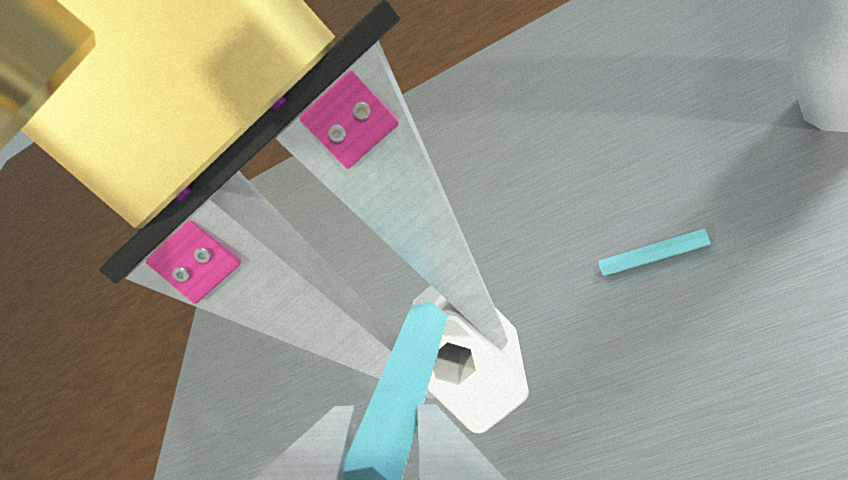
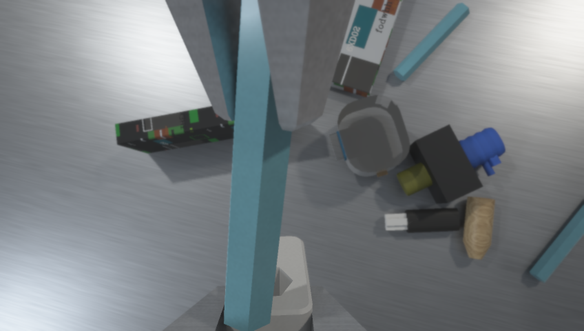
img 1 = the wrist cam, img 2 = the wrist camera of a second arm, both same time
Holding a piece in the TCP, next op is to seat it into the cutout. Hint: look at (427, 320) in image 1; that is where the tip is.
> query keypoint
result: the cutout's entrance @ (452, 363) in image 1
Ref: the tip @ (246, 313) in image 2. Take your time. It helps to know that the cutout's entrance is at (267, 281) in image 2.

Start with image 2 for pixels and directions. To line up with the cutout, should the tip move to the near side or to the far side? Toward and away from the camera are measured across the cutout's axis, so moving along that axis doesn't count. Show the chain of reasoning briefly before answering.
Image 2: tip at (246, 313), cutout at (267, 281)
Image 1: tip at (427, 320), cutout at (452, 363)
Let g be the gap along the axis, d the offset away from image 2's camera, and s the offset to the right in image 2
s ≈ -5.3 mm
In image 2 it looks -7.2 mm out along the axis: 0.79 g + 0.61 d + 0.02 s = -7.2
In image 1 it looks -7.6 mm across the axis (right is positive): 0.73 d - 0.68 s = -7.6
Solving: g = 2.9 mm, d = -15.3 mm
=> far side
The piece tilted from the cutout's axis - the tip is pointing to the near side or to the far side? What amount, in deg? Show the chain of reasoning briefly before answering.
Tip at (246, 313)
50 mm back along its center line: (263, 109)
If it were straight, that would be at (239, 106)
The difference has a component of 2.8 px to the near side
At about 1.4 px/mm, that's 2.8 / 1.4 = 2.0 mm
Its rear end leans asin(2.0 / 50) = 2° that way, so its tip points to the far side
=> 2 degrees to the far side
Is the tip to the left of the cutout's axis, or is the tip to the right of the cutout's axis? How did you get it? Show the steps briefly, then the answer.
Tip at (246, 313), cutout at (267, 281)
Gap along the axis ≈ 2.9 mm
Pushed straight in, it lands at (247, 323)
Its miss has a component of 21.0 px left
Scale that way ≈ 3.94 px/mm
Offset = 21.0 / 3.94 = 5.3 mm
=> left
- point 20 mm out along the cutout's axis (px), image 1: (451, 399)
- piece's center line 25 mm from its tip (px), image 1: (411, 364)
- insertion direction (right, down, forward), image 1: [0.07, -0.27, 0.96]
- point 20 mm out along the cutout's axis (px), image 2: (266, 216)
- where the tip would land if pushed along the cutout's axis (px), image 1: (427, 316)
